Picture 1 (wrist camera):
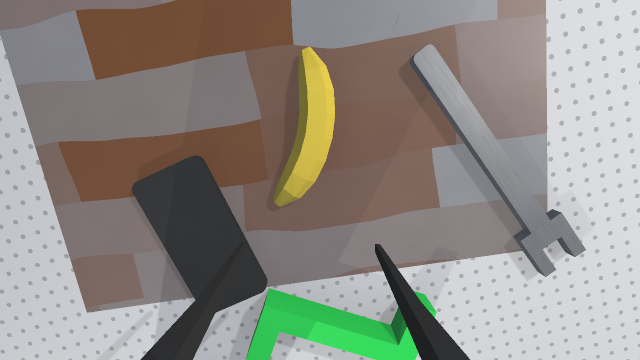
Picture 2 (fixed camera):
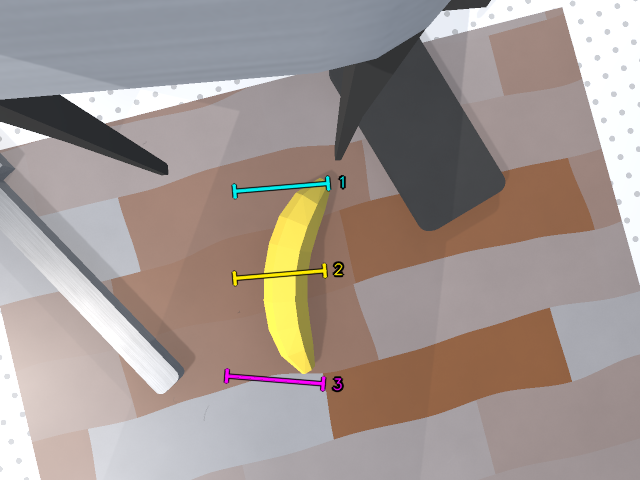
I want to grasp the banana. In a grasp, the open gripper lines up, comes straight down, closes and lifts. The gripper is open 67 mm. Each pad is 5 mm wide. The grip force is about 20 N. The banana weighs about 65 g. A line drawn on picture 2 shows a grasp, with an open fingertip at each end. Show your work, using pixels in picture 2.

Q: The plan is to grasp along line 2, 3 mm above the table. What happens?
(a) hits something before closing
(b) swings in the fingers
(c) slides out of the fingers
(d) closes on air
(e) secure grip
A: Open fingertips: [234, 278] and [324, 270]
Way in: clear.
The fingers overlap it by 24 mm from their tips.
Width at the pads: 31 mm
Once gripped, the pads press on it about 10° from head-on.
Weight: about 65 g
Center of mass: [293, 274], 4 mm horizontally from the middle of where it's gripped
The pads can hold that.
Answer: e
